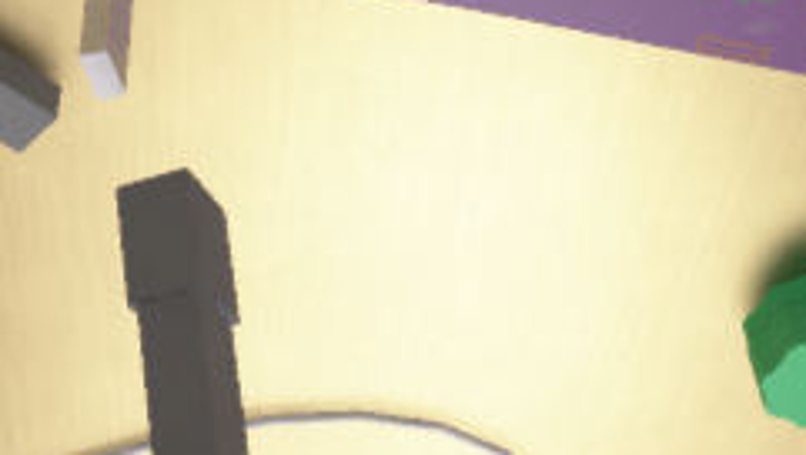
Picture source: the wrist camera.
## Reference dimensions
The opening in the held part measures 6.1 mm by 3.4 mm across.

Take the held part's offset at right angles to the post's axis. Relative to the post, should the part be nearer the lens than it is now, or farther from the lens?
Nearer
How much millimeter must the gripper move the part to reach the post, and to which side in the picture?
7.7 mm to the left
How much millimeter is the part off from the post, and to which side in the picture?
7.7 mm to the right
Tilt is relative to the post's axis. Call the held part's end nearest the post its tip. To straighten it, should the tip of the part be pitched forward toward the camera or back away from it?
The tip should be pitched back away from the camera.
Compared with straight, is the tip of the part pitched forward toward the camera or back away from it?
The tip is pitched forward toward the camera.
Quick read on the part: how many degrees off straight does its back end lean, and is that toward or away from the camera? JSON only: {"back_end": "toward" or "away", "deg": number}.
{"back_end": "away", "deg": 17}
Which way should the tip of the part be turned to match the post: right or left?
Right
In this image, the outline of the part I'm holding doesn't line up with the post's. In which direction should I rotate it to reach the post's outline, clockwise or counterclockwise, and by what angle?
Clockwise, 7°.
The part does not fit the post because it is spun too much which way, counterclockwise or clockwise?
counterclockwise
